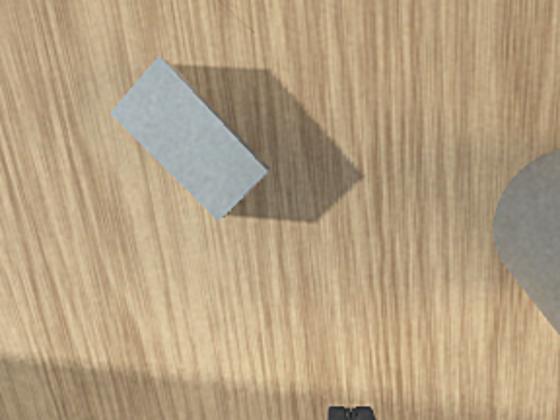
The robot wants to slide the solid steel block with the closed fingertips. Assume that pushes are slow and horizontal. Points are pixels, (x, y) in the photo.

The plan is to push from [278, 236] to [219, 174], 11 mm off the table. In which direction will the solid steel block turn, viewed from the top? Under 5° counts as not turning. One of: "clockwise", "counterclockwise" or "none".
none
